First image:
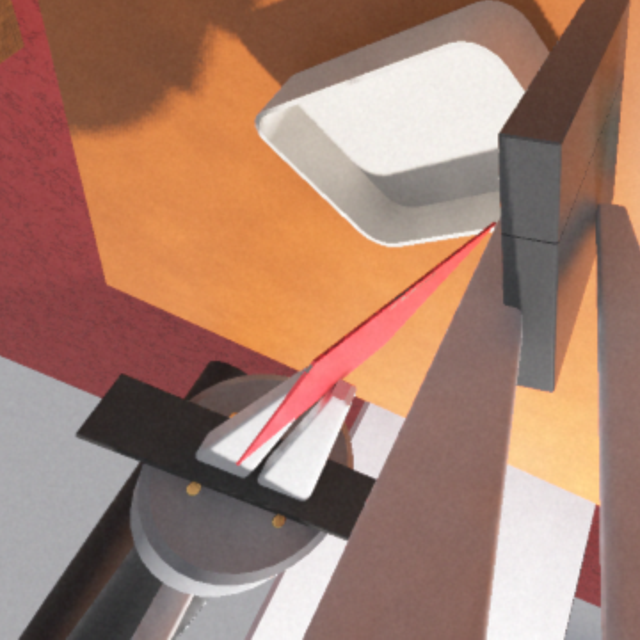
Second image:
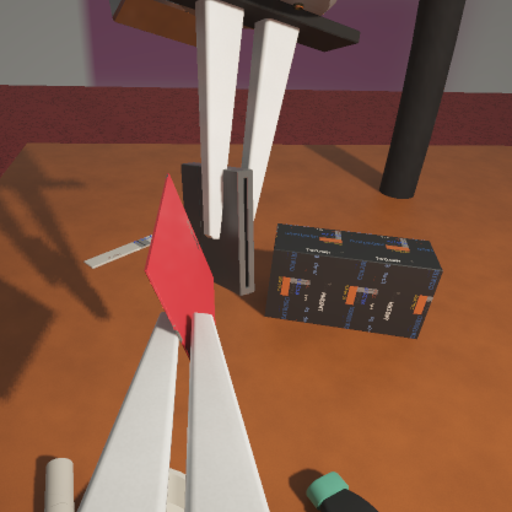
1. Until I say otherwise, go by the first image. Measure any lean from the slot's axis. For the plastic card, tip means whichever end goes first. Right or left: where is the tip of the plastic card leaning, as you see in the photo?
right

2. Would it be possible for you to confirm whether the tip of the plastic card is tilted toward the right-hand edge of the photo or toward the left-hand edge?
It is tilted toward the right-hand edge.

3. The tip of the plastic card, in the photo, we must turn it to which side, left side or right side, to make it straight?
left

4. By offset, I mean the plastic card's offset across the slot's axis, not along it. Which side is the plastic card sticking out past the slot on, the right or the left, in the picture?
left

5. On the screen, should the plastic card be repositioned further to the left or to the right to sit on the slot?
It should be repositioned further to the right.

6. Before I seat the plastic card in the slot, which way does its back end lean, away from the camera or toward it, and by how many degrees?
Away from the camera, by 22 degrees.

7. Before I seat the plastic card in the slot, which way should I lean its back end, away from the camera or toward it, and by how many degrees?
Toward the camera, by 22 degrees.

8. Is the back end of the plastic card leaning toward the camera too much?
No
